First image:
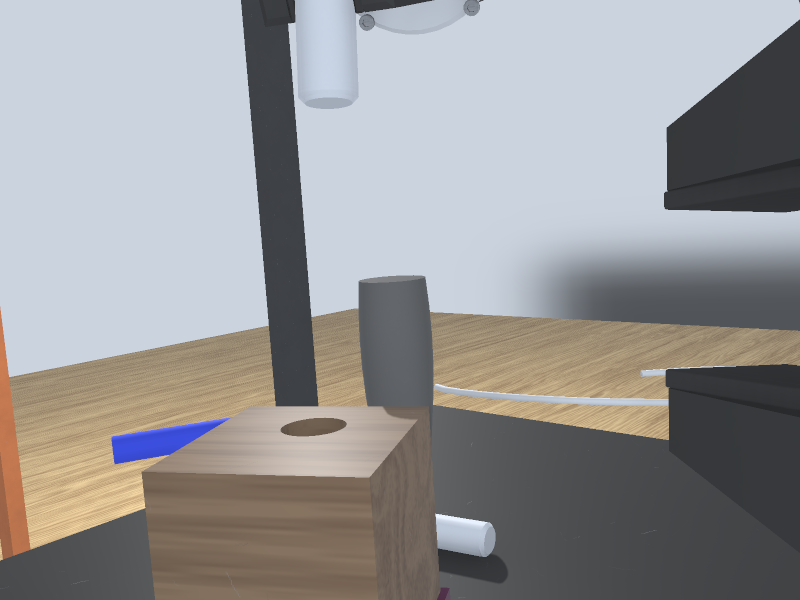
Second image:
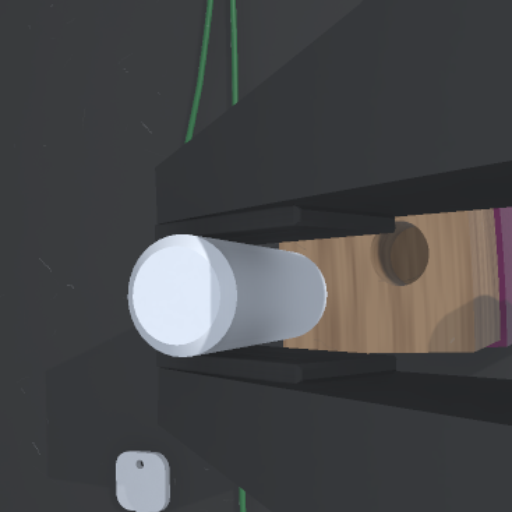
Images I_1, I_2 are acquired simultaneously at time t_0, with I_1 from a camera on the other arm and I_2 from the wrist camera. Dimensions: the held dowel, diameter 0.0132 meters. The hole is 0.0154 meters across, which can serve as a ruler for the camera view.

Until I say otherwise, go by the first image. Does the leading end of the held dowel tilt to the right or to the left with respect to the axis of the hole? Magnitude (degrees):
left, 2°
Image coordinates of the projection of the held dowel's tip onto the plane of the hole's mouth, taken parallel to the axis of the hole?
(352, 426)
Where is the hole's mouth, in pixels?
(313, 426)
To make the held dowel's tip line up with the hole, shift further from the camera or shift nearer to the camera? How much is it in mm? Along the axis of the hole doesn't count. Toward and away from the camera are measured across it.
further, 2.5 mm
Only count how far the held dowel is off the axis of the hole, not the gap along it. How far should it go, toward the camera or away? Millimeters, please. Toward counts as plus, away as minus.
-2.5 mm
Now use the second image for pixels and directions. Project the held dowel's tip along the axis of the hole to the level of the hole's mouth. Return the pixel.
(404, 292)
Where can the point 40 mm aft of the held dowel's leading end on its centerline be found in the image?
(184, 295)
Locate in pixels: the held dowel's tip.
(288, 294)
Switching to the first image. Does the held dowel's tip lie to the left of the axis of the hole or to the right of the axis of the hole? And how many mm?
right, 9.0 mm
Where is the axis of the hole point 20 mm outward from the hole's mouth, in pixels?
(306, 341)
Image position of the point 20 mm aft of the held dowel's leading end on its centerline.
(325, 12)
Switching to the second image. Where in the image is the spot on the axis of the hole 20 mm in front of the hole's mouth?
(376, 249)
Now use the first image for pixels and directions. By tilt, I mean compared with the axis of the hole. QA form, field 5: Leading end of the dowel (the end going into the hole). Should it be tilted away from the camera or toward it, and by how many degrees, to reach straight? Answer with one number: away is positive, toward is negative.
6°
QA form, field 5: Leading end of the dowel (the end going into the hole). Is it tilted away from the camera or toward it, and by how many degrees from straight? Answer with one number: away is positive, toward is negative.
-6°
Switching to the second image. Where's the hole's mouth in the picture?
(399, 253)
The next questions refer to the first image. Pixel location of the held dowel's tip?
(328, 103)
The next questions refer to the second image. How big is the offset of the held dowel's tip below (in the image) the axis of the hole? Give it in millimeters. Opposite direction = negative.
9.2
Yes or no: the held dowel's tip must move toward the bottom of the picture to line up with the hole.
no
